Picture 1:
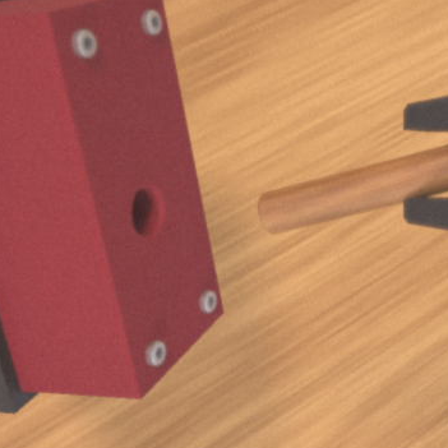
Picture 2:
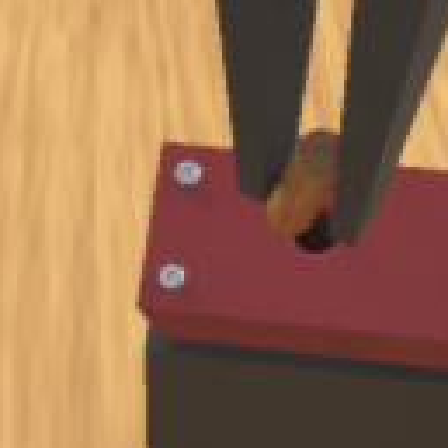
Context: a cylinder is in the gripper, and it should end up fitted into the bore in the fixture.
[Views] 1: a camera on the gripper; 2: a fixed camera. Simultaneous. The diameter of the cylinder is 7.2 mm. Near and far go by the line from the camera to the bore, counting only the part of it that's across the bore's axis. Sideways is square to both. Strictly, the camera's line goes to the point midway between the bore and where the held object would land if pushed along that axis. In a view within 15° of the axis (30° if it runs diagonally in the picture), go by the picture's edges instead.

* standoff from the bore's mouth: 20 mm
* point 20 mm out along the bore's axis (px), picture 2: (302, 194)
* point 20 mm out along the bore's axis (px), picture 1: (258, 212)
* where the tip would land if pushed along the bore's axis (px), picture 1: (160, 213)
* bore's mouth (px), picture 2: (315, 229)
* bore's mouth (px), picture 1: (148, 211)

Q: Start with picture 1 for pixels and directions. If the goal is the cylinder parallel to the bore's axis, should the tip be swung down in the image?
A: no

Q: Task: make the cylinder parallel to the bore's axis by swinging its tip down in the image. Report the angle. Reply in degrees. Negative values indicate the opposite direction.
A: -14

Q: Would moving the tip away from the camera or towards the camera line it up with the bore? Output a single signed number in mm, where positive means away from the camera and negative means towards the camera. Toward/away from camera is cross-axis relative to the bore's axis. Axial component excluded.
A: -3
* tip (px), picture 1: (267, 214)
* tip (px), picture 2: (289, 212)
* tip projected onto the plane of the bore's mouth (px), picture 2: (303, 246)
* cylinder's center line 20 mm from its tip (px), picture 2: (302, 190)
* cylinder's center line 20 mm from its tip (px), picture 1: (379, 185)

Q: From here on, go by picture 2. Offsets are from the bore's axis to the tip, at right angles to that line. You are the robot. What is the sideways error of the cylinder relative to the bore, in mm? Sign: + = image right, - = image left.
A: -3 mm

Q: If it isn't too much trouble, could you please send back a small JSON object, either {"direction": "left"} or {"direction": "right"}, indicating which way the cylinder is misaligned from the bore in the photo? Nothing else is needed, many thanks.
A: {"direction": "left"}
